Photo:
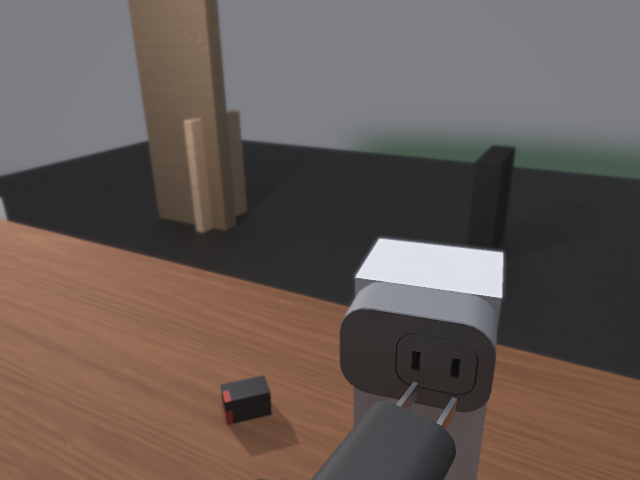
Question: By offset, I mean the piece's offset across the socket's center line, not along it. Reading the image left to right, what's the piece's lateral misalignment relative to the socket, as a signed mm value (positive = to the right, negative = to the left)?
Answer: +2 mm

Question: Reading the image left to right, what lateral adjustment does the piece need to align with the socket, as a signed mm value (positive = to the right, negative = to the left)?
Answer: -2 mm

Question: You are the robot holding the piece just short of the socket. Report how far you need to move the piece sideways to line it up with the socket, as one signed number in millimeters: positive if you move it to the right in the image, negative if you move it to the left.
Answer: -2 mm

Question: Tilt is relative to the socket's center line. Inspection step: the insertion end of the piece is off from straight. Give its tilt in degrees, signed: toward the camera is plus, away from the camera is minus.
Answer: 2°

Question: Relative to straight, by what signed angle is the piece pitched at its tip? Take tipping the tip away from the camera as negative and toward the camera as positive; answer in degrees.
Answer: +2°

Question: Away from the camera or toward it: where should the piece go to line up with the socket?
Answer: Toward it

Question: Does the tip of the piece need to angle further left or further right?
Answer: Further left
